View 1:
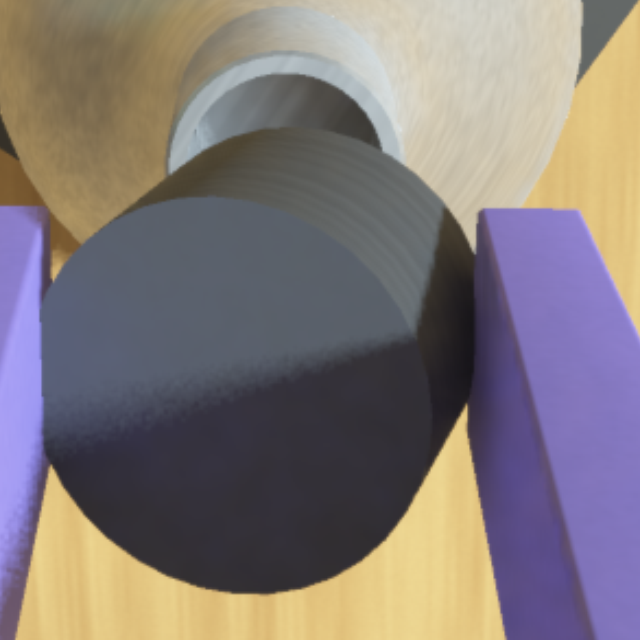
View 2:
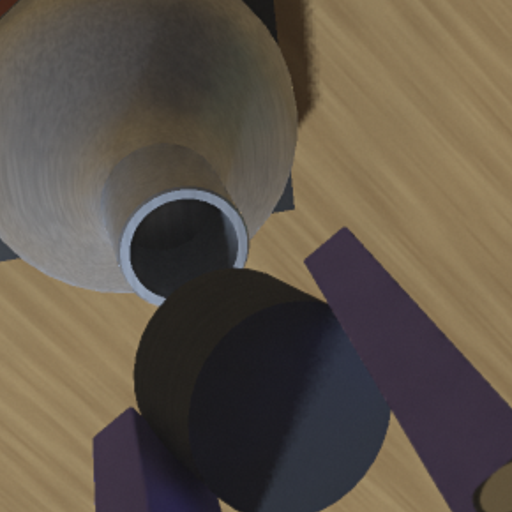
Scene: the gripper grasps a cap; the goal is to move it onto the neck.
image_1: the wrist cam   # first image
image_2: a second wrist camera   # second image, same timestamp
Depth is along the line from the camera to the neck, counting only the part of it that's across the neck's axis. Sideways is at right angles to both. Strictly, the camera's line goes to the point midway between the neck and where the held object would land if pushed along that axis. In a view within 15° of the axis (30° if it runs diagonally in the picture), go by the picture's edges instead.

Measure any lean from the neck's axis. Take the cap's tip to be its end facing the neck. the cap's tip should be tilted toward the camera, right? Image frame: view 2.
yes
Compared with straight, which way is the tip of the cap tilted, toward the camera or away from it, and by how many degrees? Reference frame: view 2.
Away from the camera, 5.6°
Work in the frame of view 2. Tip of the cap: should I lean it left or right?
Right.
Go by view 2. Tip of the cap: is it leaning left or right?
Left.
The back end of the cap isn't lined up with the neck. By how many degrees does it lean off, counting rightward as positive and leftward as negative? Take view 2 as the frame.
+15.3°
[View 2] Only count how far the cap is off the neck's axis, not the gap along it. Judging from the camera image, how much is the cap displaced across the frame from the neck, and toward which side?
1 mm toward the left
